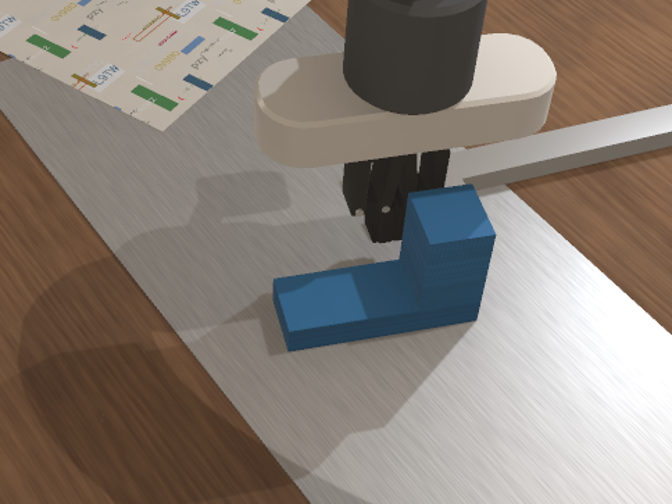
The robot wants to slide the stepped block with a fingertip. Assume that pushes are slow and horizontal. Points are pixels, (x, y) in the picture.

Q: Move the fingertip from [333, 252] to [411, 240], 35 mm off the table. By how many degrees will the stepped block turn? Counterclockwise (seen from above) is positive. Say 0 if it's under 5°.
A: -16
